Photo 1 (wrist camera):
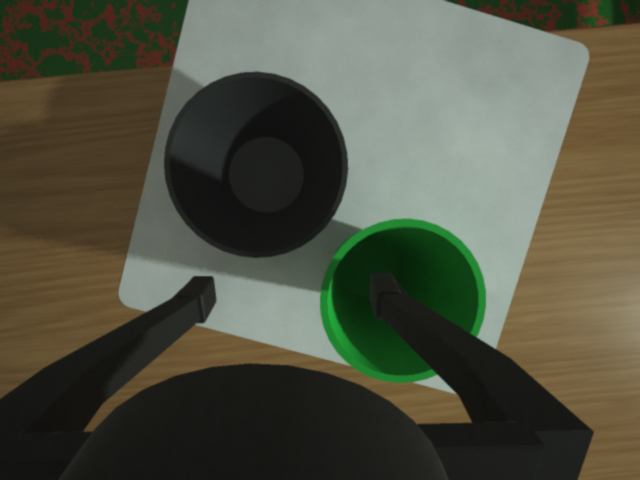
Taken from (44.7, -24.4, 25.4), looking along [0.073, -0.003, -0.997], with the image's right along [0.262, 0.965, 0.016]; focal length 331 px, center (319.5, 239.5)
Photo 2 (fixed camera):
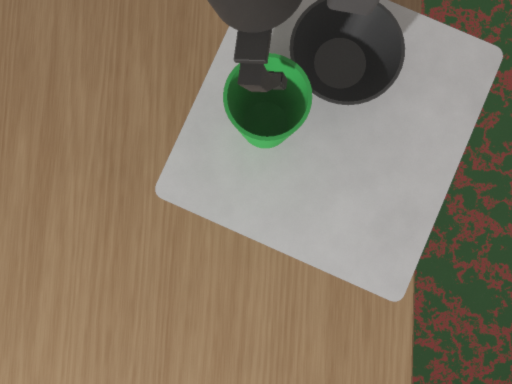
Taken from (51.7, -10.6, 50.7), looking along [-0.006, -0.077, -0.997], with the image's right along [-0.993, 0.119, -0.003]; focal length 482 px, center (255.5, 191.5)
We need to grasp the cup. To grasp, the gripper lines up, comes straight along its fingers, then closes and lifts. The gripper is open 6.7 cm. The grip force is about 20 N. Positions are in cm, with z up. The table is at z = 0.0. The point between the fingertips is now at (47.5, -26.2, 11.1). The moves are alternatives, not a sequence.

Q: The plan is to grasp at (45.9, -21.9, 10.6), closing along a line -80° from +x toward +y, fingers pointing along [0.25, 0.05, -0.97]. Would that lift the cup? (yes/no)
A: no

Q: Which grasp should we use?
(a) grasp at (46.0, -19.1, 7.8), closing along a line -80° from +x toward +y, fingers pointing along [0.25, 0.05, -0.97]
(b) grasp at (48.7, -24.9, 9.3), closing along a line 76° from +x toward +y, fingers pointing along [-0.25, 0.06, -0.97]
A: (b)

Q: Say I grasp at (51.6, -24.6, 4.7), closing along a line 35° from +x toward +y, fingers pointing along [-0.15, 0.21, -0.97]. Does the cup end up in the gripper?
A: No.
